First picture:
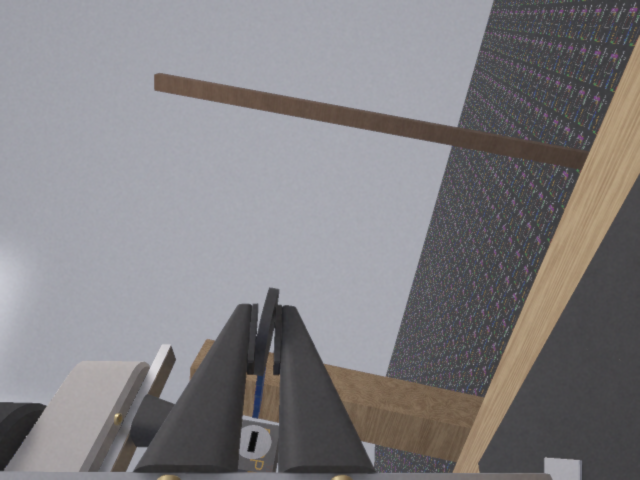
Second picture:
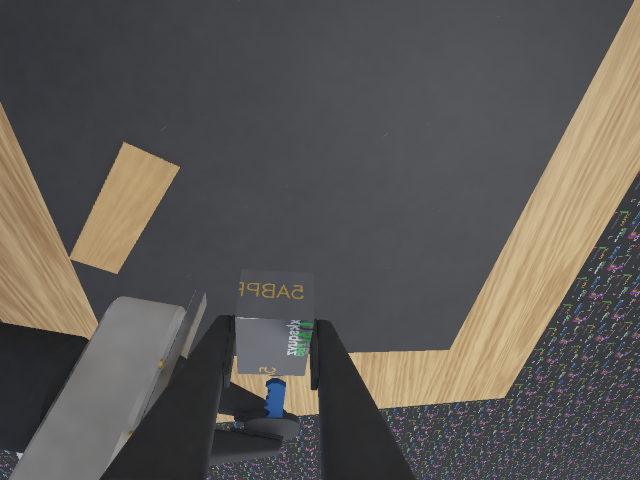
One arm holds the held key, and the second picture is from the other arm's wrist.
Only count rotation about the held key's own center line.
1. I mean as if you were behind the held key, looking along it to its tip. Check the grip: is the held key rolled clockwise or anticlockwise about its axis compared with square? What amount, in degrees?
8 degrees clockwise

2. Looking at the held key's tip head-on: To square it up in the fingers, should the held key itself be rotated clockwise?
Yes

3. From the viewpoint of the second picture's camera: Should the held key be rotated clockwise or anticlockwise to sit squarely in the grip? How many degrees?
8 degrees clockwise

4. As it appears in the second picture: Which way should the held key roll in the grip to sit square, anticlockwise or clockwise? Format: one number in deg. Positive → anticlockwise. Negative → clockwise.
-8

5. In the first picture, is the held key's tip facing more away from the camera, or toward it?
Away
